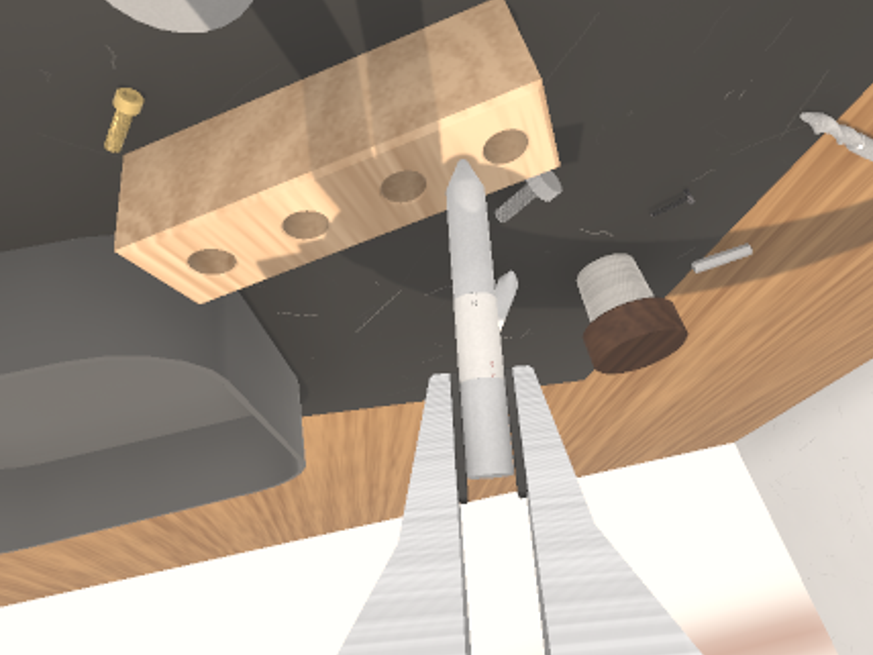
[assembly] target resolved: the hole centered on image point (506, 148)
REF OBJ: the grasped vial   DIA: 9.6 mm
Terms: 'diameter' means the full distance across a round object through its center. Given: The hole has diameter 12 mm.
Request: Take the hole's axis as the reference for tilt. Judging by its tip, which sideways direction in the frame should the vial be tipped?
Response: Left
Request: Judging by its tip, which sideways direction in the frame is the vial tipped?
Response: Right
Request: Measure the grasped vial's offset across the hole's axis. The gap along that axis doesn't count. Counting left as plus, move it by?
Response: -11.6 mm
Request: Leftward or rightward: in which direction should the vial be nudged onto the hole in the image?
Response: Rightward
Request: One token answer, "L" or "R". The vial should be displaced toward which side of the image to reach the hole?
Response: R
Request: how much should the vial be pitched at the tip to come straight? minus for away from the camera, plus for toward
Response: -6°
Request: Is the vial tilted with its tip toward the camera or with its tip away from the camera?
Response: It's tilted 6° with its tip toward the camera.
